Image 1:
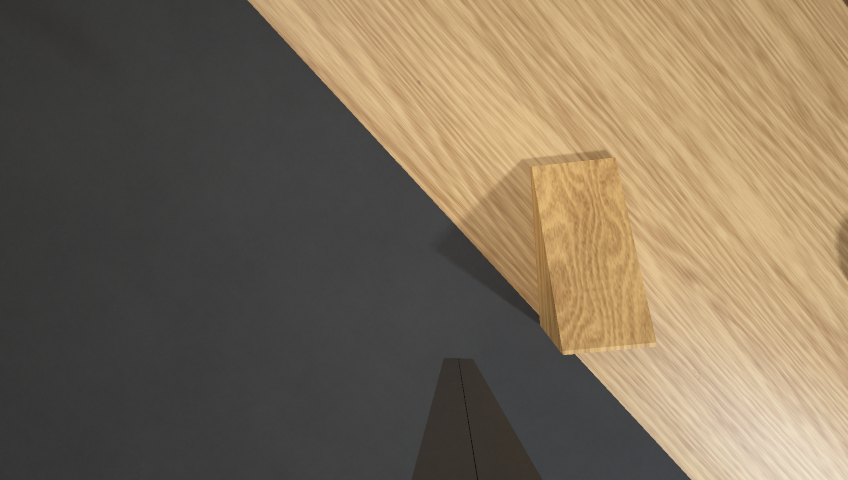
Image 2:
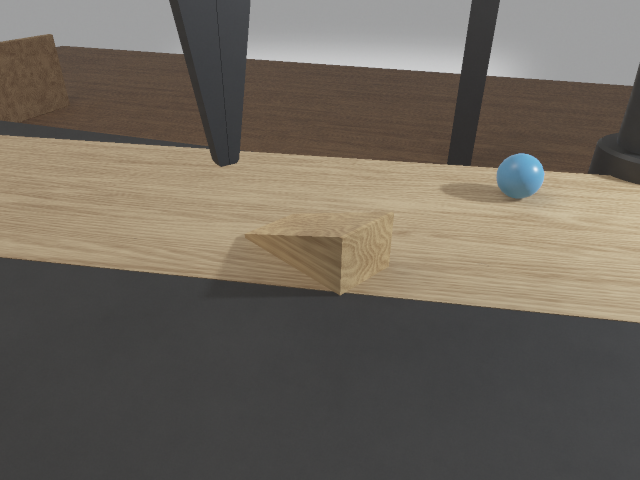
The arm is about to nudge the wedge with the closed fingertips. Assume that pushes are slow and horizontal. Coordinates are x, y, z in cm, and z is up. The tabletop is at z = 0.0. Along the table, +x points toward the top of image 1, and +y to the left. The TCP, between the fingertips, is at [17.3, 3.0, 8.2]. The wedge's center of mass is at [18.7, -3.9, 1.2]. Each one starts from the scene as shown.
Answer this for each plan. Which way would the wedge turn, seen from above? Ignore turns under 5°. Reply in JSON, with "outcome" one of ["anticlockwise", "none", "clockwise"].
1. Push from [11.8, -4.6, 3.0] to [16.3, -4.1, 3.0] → {"outcome": "none"}
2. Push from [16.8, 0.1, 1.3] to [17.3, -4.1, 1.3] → {"outcome": "anticlockwise"}
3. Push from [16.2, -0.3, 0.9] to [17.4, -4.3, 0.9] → {"outcome": "anticlockwise"}
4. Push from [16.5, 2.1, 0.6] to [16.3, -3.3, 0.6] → {"outcome": "anticlockwise"}
